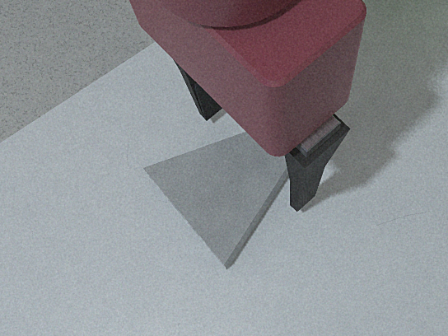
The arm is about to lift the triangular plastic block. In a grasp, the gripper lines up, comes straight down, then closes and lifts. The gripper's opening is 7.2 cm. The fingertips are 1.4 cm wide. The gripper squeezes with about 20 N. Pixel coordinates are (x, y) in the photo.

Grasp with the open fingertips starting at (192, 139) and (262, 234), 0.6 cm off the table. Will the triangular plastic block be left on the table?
No.
